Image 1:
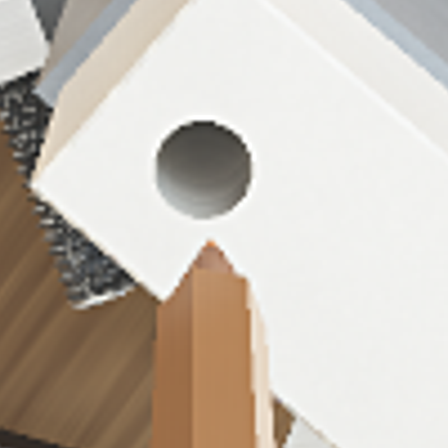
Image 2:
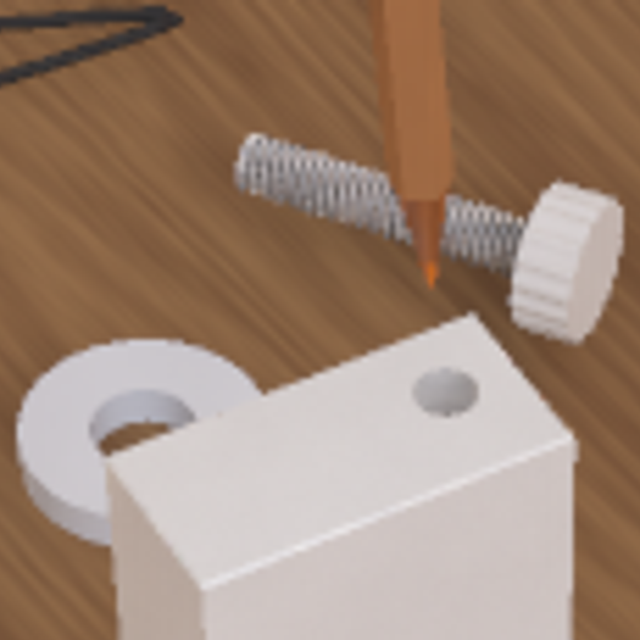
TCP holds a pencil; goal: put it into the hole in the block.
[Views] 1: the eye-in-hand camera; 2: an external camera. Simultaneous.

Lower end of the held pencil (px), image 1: (210, 243)
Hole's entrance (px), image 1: (203, 169)
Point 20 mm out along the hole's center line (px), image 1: (200, 234)
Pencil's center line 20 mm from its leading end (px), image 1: (212, 342)
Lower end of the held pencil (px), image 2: (431, 283)
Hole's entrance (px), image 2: (446, 392)
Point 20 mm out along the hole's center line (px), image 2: (444, 265)
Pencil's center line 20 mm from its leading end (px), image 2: (418, 149)
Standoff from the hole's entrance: 17.4 mm
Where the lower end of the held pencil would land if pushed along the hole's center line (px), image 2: (432, 393)
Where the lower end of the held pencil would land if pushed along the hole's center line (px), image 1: (212, 186)

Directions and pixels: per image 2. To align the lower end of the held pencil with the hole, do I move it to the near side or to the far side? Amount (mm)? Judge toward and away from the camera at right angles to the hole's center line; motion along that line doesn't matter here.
Far side, 0.2 mm

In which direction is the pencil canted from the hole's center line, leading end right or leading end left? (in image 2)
Right

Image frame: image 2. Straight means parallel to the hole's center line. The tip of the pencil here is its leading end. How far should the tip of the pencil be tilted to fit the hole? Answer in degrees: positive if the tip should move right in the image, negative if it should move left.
-4°

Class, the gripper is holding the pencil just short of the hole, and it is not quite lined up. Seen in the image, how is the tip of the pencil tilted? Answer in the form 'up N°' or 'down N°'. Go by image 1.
up 4°

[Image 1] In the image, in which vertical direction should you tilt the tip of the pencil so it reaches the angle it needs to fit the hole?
Down
